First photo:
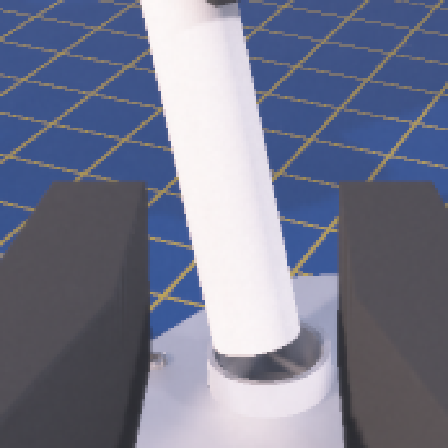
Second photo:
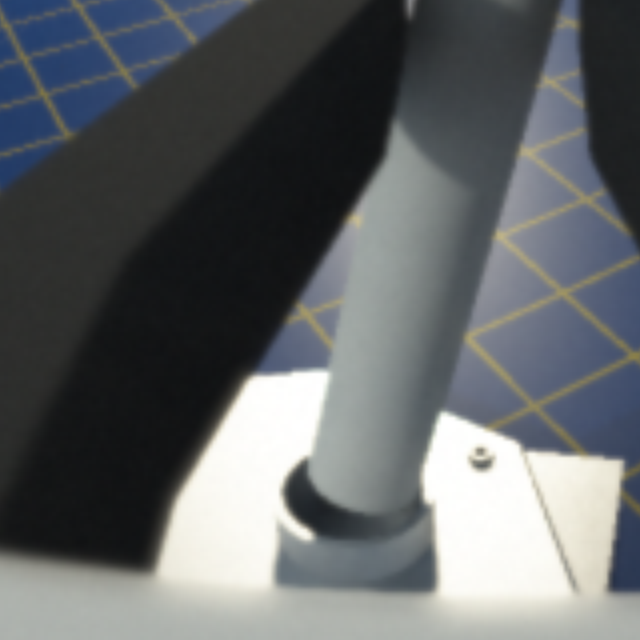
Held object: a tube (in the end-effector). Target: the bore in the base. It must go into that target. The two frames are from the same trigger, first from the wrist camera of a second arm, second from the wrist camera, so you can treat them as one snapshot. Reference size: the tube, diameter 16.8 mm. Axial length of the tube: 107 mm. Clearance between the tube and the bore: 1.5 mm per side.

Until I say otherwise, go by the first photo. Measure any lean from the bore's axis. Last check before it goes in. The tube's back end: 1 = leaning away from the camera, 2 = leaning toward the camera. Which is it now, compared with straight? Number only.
1

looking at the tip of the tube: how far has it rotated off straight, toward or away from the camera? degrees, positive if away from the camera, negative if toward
-12°

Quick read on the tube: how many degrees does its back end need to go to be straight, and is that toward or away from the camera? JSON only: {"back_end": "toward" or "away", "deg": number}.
{"back_end": "toward", "deg": 12}

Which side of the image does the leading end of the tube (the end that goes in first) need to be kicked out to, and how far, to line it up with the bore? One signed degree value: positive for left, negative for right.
7°

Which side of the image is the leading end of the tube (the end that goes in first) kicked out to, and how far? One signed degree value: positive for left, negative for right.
-7°

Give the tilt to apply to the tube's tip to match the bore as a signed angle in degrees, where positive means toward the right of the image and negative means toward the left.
-7°

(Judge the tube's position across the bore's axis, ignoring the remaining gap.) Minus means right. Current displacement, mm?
2.2 mm
